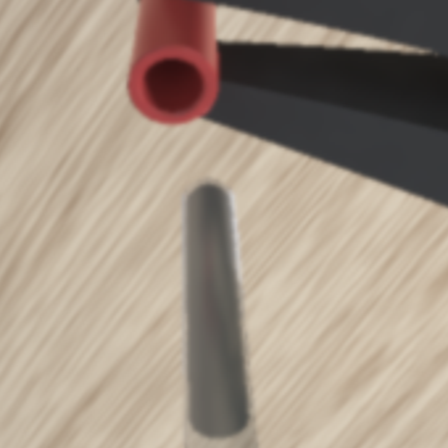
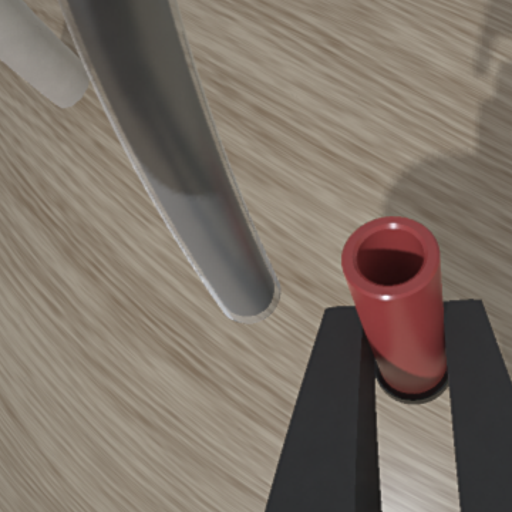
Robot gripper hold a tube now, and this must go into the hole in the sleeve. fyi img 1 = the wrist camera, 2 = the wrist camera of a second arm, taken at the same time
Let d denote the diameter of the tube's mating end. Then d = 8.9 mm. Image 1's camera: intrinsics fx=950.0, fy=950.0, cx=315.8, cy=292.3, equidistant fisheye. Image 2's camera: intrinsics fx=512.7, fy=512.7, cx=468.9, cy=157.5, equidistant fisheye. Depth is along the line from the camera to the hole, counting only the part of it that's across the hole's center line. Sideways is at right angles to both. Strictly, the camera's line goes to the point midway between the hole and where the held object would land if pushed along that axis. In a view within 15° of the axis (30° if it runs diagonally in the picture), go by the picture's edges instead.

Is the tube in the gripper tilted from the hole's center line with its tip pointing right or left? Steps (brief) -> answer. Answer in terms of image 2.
Tip at (251, 296)
30 mm back along its center line: (170, 136)
If it were straight, that would be at (156, 135)
The difference has a component of 14.0 px right
At about 10.2 px/mm, that's 14.0 / 10.2 = 1.4 mm
Its rear end leans asin(1.4 / 30) = 3° that way, so its tip points left
=> Left

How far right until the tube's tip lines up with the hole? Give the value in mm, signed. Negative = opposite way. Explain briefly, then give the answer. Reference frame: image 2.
Tip at (251, 296), hole at (389, 254)
Gap along the axis ≈ 2.7 mm
Pushed straight in, it lands at (257, 306)
Its miss has a component of 143.1 px left
Scale that way ≈ 7.02 px/mm
Offset = 143.1 / 7.02 = 20.4 mm
=> 20.4

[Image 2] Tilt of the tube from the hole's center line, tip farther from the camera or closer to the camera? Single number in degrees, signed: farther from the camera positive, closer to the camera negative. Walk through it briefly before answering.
If it were straight, the tube would be seen about 35° from end-on
It's seen about 33° from end-on
Its rear end leans 35 - 33 = 2° closer to the camera, so its tip points farther from the camera
=> 2
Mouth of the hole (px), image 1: (171, 87)
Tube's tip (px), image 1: (207, 198)
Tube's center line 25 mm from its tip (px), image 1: (212, 287)
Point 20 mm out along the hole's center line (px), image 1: (167, 152)
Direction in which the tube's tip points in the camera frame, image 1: [-0.12, -0.60, 0.79]
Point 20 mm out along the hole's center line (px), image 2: (371, 156)
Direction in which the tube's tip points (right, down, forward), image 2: [-0.07, 0.69, 0.72]
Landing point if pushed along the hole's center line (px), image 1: (207, 190)
